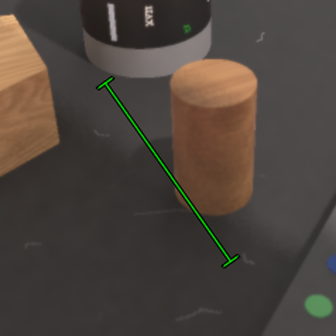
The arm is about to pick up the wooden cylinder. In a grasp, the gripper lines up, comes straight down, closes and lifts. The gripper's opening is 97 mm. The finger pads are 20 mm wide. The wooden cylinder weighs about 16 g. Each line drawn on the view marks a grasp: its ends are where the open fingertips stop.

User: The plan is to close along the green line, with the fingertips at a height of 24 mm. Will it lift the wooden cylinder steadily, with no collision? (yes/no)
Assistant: no
